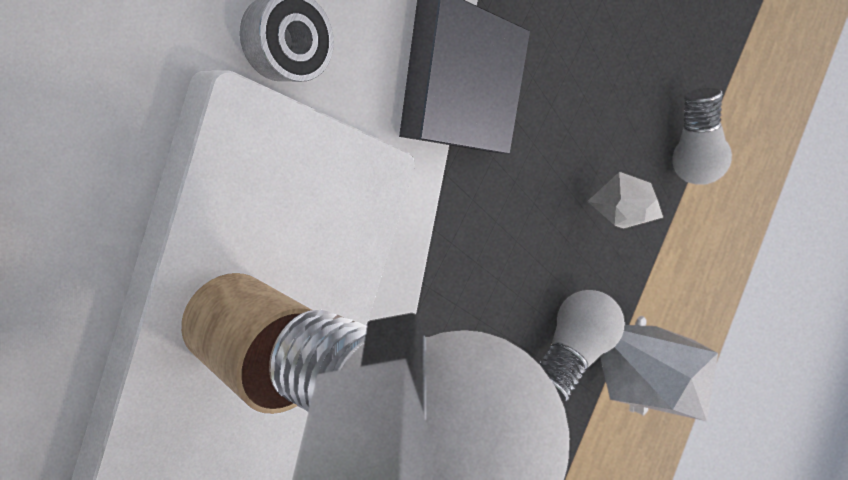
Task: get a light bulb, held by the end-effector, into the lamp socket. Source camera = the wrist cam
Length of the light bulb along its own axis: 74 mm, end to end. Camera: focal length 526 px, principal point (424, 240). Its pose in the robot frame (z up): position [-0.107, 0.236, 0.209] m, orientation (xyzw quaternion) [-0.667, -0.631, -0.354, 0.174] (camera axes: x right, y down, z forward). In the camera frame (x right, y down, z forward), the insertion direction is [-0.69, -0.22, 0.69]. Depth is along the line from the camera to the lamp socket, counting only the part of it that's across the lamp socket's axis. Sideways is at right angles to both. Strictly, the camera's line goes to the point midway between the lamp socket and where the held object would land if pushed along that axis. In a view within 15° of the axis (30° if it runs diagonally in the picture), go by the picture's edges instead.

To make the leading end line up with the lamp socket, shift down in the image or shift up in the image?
down
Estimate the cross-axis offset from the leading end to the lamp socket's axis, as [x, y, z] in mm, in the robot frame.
[2.1, -4.1, 0.0]
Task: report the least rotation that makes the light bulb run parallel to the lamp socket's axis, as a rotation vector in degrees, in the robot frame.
[5, 2, 0]
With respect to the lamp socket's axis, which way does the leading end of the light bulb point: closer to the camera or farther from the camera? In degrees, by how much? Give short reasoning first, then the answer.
Leading end at (307, 353)
50 mm back along its center line: (452, 426)
If it were straight, that would be at (438, 441)
The difference has a component of 5.4 px farther from the camera
At about 2.68 px/mm, that's 5.4 / 2.68 = 2.0 mm
Its back end leans asin(2.0 / 50) = 2° that way, so its leading end points closer to the camera
Answer: 2 degrees closer
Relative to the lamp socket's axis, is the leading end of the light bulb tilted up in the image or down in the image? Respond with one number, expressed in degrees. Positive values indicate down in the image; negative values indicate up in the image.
5
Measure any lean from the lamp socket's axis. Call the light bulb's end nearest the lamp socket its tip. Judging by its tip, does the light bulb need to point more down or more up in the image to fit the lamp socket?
up
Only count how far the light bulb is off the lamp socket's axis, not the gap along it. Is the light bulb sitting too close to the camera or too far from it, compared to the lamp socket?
Too far
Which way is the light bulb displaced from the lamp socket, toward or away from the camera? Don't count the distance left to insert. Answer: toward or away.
away
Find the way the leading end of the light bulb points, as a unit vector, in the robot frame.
[0.03, -0.09, -1.00]
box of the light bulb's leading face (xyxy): [270, 311, 340, 395]
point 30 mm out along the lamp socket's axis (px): (355, 409)
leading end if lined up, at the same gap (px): (294, 365)
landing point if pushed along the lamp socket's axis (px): (302, 350)
